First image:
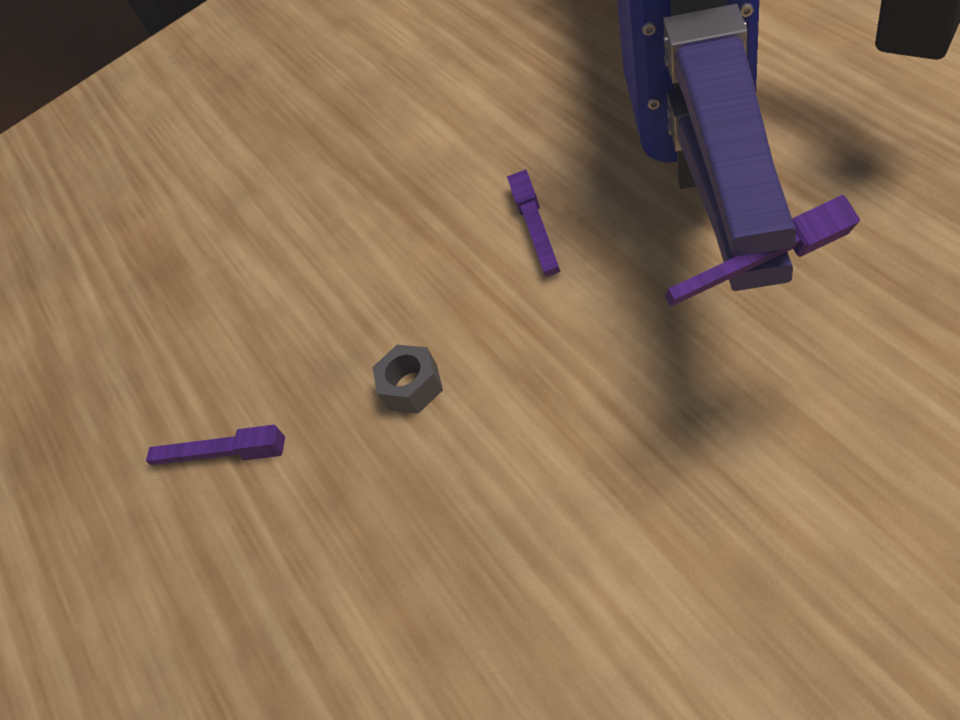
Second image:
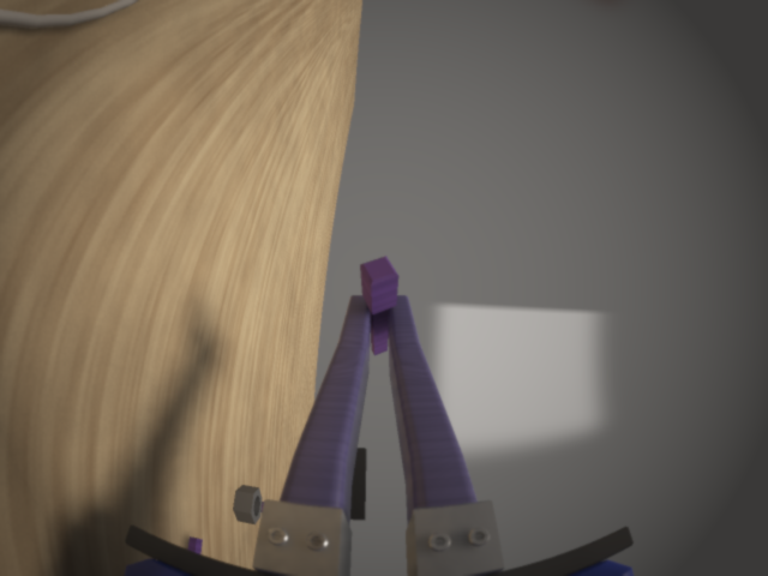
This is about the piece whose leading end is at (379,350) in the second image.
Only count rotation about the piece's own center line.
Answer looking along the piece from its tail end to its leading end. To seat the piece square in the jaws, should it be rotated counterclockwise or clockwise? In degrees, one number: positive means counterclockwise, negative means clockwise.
-24
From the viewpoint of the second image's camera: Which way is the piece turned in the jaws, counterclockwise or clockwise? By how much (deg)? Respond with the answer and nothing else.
24° counterclockwise
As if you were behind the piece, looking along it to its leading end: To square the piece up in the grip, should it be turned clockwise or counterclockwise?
Clockwise
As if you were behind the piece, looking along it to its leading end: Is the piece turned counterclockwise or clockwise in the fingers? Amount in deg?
24° counterclockwise
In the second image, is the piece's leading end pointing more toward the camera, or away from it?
Away
